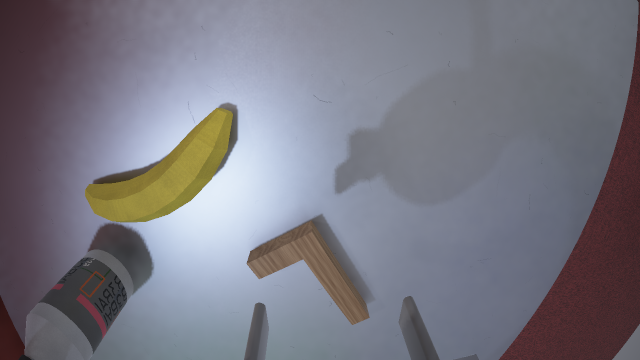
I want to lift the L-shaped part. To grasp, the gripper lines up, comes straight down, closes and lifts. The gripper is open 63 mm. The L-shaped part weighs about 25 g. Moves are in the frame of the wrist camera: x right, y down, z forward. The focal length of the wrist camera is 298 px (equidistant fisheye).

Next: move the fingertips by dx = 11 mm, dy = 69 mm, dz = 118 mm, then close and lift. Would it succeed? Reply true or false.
false

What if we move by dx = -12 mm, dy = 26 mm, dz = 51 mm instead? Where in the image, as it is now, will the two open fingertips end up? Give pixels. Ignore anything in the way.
[264, 316] and [360, 314]

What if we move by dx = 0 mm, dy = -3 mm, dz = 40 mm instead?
[278, 282] and [383, 278]
